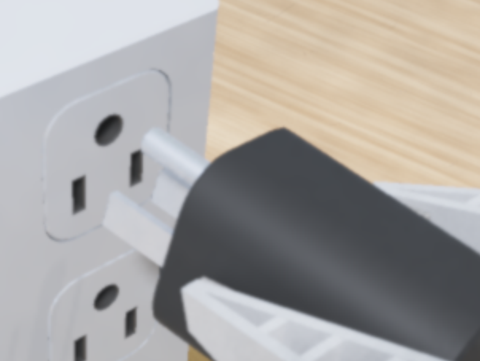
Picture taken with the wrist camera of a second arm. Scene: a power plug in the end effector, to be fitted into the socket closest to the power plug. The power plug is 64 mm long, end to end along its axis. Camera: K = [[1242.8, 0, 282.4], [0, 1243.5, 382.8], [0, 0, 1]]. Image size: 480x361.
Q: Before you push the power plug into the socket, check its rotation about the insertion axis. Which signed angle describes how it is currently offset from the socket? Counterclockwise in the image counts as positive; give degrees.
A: -13°

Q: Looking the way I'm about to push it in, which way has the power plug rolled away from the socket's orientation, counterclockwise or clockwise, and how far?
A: Clockwise, 13°.

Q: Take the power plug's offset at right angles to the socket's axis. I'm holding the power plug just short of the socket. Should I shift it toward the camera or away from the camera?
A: I should shift it away from the camera.

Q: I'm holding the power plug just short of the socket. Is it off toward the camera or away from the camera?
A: It's off toward the camera.

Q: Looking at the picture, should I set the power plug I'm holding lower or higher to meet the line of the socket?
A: lower

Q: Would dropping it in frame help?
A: Yes

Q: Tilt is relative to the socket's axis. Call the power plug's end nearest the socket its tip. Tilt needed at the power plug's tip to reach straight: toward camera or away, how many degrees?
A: Away, 10°

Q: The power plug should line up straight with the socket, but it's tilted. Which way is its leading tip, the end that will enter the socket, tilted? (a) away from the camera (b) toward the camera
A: b

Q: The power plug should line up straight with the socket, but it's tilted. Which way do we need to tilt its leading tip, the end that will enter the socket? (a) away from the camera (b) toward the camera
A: a
